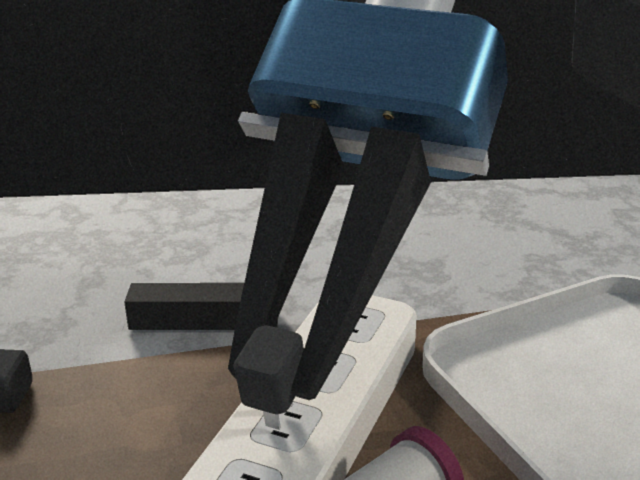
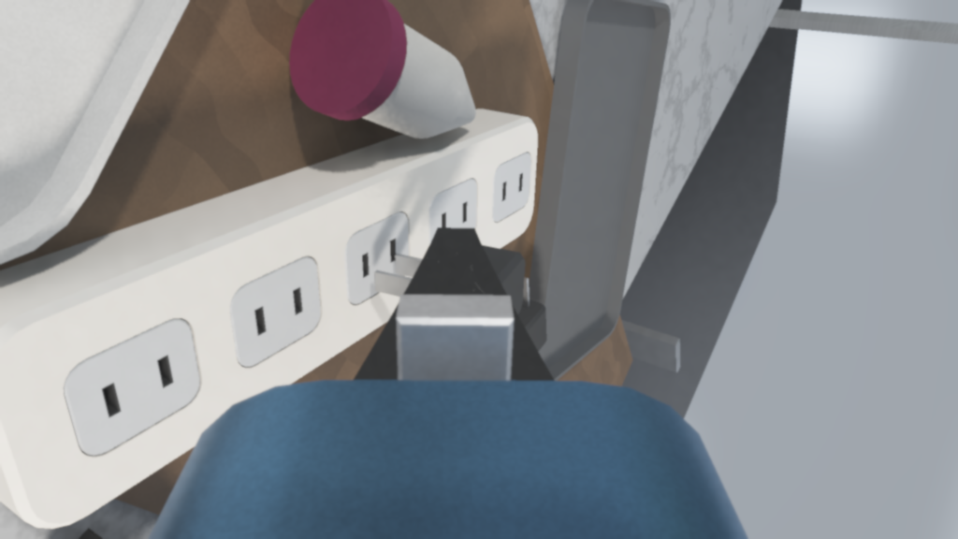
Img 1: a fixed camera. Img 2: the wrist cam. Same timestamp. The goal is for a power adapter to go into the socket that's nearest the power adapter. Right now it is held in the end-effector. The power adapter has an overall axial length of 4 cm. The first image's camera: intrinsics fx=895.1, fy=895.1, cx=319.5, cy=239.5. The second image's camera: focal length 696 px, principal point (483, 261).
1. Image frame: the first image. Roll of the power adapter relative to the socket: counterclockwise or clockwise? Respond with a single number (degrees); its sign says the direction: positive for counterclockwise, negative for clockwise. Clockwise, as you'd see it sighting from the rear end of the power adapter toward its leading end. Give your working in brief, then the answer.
Across its leading end, its midline runs from (273, 413) to (286, 417)
Matched to the socket, that would run from (273, 413) to (286, 417)
So it's rolled about 0°
So: 0
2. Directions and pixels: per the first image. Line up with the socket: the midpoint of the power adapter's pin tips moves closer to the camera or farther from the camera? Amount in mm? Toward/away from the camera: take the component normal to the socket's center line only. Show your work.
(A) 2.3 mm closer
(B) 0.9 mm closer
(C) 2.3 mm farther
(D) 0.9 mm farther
The first image: leading end at (279, 415), socket at (286, 424)
The second image: leading end at (385, 271), socket at (379, 257)
Let g be the gap along the axis, d the offset away from the first image's camera, and s the offset to the right in the first image
s ≈ -2.8 mm
In the first image it looks 3.7 mm out along the axis: 0.75 g + 0.66 d = 3.7
In the second image it looks 3.0 mm out along the axis: 0.8 g - 0.31 d - 0.51 s = 3.0
Solving: g = 2.9 mm, d = 2.3 mm
So: A
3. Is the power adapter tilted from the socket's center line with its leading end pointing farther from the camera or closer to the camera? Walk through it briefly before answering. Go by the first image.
If it were straight, the power adapter would be seen about 49° from end-on
It's seen about 40° from end-on
Its rear end leans 49 - 40 = 9° closer to the camera, so its leading end points farther from the camera
So: farther
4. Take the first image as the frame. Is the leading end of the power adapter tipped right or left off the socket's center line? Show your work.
Leading end at (279, 415)
30 mm back along its center line: (271, 367)
If it were straight, that would be at (277, 358)
The difference has a component of 6.5 px left
At about 2.5 px/mm, that's 6.5 / 2.5 = 2.6 mm
Its rear end leans asin(2.6 / 30) = 5° that way, so its leading end points right
So: right
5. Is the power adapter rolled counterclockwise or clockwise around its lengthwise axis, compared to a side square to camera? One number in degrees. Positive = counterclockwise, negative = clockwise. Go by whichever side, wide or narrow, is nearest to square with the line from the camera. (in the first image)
-33
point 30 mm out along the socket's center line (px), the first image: (284, 367)
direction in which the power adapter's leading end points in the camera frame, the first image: [0.09, 0.77, 0.63]
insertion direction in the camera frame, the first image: [0.01, 0.87, 0.50]
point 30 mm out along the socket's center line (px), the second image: (461, 284)
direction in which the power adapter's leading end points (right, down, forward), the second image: [-0.93, -0.19, 0.33]
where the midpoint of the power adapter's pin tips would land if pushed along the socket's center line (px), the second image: (378, 269)
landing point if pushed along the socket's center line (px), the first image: (280, 421)
